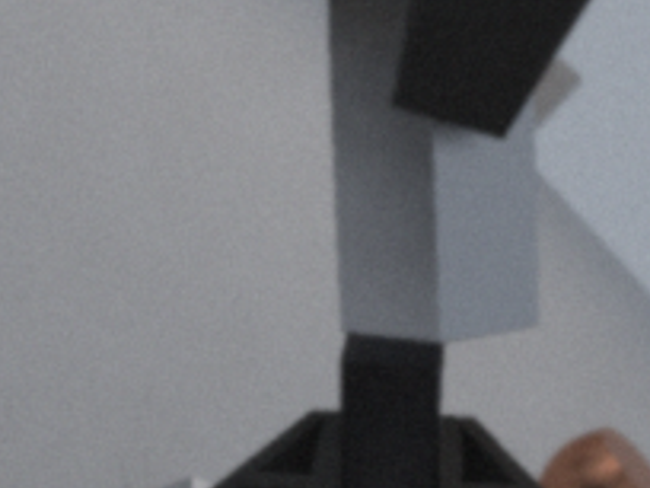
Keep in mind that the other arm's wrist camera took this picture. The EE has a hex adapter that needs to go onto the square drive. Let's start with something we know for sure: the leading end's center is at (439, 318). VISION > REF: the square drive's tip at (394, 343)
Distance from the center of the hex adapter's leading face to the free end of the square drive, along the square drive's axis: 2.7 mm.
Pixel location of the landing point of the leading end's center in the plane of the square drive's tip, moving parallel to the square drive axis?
(438, 344)

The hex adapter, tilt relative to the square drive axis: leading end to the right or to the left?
Right

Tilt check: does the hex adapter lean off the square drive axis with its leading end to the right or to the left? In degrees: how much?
Right, 4°

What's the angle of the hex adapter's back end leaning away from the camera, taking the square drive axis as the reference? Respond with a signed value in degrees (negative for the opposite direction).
9

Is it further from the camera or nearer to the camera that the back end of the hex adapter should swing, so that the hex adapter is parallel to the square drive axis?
Nearer

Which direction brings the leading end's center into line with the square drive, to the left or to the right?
Left

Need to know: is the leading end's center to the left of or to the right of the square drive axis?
Right

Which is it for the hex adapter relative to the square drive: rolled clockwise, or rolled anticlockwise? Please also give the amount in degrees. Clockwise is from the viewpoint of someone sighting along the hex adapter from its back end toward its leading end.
Anticlockwise, 1°
